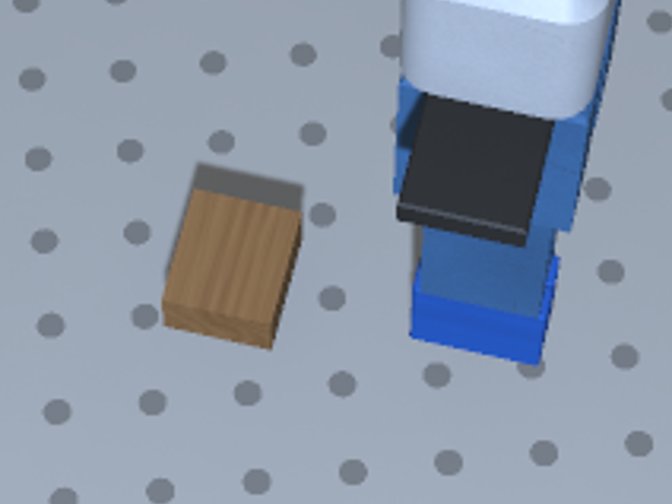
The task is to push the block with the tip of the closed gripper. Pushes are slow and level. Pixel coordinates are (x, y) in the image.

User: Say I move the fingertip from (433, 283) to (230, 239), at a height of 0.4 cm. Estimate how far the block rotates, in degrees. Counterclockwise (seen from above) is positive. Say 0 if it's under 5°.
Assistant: 27
